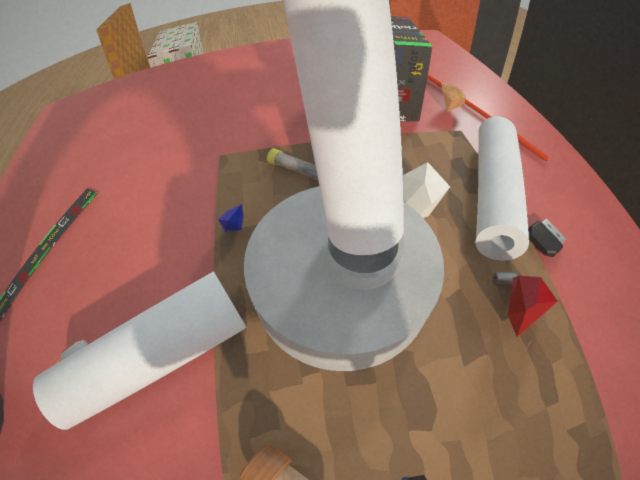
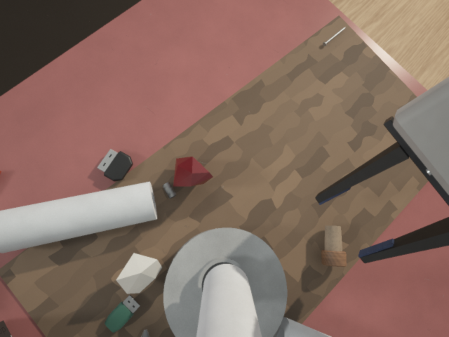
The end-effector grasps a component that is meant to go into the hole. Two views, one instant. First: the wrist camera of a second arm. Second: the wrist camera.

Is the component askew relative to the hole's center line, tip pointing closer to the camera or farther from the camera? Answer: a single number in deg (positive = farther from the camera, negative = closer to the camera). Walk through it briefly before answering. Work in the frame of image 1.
If it were straight, the component would be seen about 38° from end-on
It's seen about 51° from end-on
Its tail end leans 51 - 38 = 13° farther from the camera, so its tip points closer to the camera
Answer: -13

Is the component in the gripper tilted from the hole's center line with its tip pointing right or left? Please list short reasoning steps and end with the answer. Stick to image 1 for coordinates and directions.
Tip at (366, 229)
50 mm back along its center line: (355, 136)
If it were straight, that would be at (375, 150)
The difference has a component of 21.8 px left
At about 2.48 px/mm, that's 21.8 / 2.48 = 8.8 mm
Its tail end leans asin(8.8 / 50) = 10° that way, so its tip points right
Answer: right

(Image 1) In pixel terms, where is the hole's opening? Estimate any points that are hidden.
(363, 242)

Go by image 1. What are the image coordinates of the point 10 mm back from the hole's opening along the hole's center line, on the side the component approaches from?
(364, 230)

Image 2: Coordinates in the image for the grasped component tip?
(226, 286)

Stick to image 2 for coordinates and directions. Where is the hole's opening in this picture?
(223, 284)

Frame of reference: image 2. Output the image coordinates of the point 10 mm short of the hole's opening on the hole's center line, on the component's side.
(225, 287)

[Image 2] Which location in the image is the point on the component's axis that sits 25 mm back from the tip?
(227, 301)

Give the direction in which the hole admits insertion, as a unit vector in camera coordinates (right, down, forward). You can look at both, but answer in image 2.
[-0.14, 0.22, 0.96]

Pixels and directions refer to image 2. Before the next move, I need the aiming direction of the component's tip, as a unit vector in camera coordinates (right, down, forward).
[-0.01, -0.02, 1.00]

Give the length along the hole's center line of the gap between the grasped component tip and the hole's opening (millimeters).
12.5

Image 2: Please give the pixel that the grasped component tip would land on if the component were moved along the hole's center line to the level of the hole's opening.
(224, 283)

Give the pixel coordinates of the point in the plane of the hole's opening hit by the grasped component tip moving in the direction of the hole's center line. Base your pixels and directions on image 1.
(364, 244)

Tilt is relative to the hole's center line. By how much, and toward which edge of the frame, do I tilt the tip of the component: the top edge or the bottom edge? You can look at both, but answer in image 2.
14° toward the bottom edge

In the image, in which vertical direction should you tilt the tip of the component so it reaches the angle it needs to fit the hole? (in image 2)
Down

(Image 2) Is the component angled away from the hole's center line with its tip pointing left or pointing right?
right
